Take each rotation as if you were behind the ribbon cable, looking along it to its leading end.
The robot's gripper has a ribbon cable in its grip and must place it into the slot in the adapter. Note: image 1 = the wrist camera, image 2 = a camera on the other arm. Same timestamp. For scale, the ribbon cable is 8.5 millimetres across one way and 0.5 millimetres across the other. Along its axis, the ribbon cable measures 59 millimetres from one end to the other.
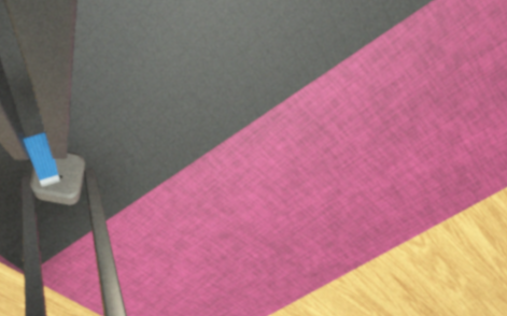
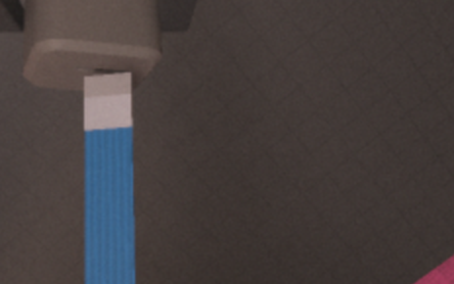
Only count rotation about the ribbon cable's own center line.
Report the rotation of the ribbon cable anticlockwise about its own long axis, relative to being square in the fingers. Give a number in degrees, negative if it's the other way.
17

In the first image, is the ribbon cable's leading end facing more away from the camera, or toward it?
away
